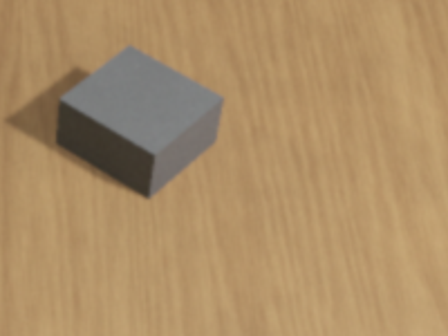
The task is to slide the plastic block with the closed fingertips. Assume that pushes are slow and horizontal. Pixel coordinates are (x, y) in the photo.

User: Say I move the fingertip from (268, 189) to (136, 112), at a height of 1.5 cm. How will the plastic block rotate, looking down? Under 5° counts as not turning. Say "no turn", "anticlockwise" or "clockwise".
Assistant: no turn
